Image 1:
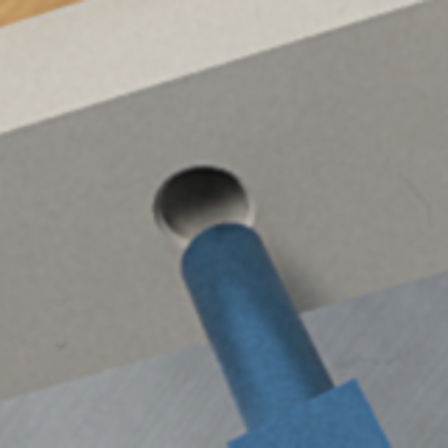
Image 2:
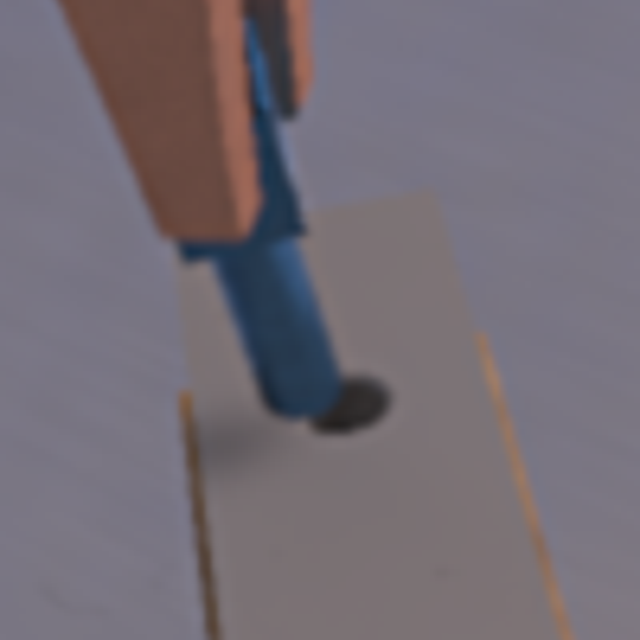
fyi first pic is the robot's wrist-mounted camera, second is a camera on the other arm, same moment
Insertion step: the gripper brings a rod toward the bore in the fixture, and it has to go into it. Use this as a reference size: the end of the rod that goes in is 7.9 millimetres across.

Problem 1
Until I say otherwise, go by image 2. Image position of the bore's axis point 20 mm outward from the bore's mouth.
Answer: (309, 223)
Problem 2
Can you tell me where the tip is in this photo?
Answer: (301, 385)
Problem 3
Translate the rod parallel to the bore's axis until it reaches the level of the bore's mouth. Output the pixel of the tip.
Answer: (307, 415)
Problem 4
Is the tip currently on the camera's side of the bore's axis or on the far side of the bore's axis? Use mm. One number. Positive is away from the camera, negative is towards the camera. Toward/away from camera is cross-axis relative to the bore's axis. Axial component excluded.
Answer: -1
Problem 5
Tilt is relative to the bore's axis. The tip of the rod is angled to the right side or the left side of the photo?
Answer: It is angled to the right side.
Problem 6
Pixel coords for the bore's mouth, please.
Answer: (343, 403)
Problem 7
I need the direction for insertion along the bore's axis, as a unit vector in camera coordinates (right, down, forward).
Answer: [0.09, 0.79, 0.60]
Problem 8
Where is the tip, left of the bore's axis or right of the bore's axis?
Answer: left
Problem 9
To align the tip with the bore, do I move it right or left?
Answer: right
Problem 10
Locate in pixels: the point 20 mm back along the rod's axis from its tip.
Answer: (252, 246)
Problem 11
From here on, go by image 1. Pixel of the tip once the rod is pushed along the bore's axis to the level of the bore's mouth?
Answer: (223, 237)
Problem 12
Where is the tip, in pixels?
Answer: (222, 260)
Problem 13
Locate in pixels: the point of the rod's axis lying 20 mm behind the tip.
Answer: (290, 408)
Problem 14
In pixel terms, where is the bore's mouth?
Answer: (204, 209)
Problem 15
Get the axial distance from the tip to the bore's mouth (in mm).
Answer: 3 mm
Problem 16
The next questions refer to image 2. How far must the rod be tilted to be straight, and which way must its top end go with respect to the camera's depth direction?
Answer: 16 degrees, top end away from the camera
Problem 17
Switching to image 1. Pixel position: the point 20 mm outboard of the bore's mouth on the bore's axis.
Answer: (197, 356)
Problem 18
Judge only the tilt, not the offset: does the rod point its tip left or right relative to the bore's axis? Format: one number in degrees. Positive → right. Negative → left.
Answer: -16
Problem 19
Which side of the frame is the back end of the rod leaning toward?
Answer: Right
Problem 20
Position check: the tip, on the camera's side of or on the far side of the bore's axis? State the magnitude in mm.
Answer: far side, 3 mm
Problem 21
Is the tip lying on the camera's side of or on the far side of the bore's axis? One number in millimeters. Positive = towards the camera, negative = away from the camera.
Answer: -3
